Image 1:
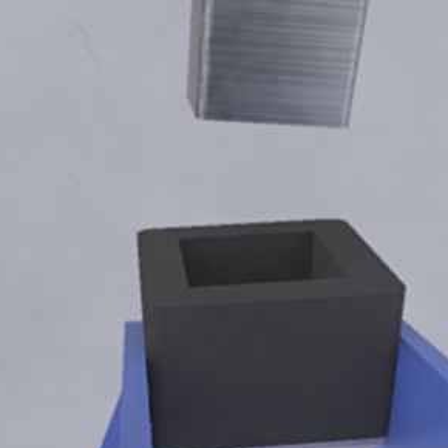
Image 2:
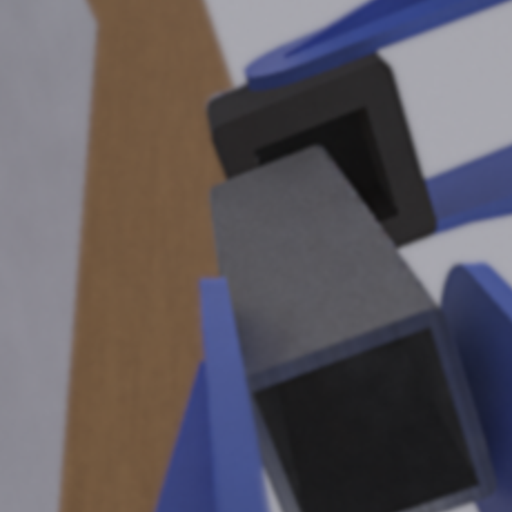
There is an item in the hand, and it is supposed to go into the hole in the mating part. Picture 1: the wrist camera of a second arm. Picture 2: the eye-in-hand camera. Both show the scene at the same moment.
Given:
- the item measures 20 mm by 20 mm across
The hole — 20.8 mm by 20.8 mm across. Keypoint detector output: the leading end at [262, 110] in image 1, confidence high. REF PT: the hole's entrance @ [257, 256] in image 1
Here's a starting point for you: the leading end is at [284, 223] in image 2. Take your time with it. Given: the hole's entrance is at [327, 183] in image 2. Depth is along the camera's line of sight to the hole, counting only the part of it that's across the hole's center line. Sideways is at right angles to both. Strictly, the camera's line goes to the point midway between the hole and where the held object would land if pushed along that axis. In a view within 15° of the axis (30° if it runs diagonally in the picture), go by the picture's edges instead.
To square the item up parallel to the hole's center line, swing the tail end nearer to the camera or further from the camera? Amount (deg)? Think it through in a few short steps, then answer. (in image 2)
Leading end at [284, 223]
50 mm back along its center line: [320, 316]
If it were straight, that would be at [326, 352]
The difference has a component of 35.4 px nearer to the camera
At about 7.3 px/mm, that's 35.4 / 7.3 = 4.8 mm
Its tail end leans asin(4.8 / 50) = 6° that way, so its leading end points further from the camera
So: 6 degrees further
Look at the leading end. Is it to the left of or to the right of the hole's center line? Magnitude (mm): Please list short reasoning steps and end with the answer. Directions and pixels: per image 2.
Leading end at [284, 223], hole at [327, 183]
Gap along the axis ≈ 17.5 mm
Pushed straight in, it lands at [274, 192]
Its miss has a component of 52.5 px to the left
Scale that way ≈ 5.66 px/mm
Offset = 52.5 / 5.66 = 9.3 mm
So: 9.3 mm left
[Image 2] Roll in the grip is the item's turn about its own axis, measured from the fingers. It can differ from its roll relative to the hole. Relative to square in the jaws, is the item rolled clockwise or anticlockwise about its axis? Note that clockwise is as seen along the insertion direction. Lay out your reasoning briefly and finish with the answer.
Across its leading end, its midline runs from [228, 245] to [342, 201]
Square in the fingers, that would run from [224, 227] to [345, 220]
So it's rolled about 18° anticlockwise
So: Anticlockwise
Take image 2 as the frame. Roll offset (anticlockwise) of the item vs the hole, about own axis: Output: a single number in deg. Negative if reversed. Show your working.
Across its leading end, its midline runs from [228, 245] to [342, 201]
Matched to the hole, that would run from [228, 246] to [341, 201]
So it's rolled about 0°
So: 0
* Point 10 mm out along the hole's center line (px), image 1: [257, 183]
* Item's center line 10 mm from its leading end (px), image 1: [271, 28]
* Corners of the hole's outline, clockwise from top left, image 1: [177, 238], [314, 230], [349, 277], [188, 287]
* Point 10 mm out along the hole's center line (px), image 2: [335, 200]
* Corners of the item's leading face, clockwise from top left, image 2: [205, 188], [322, 142], [360, 257], [249, 300]
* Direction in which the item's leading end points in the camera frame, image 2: [-0.06, -0.43, 0.90]
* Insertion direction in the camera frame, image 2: [-0.08, -0.51, 0.86]
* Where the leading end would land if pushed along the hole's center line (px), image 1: [260, 236]
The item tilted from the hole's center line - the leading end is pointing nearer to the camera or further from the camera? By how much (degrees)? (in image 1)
0 degrees
